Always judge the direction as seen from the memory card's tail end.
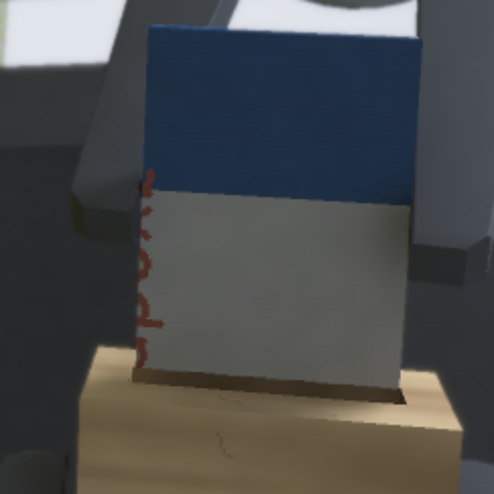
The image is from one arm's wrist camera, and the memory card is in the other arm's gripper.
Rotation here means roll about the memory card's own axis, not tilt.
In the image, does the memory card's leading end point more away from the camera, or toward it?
Away
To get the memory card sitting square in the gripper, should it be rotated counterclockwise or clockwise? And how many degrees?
9.9° clockwise
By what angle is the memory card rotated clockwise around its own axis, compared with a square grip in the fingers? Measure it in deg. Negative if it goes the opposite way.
-9.9
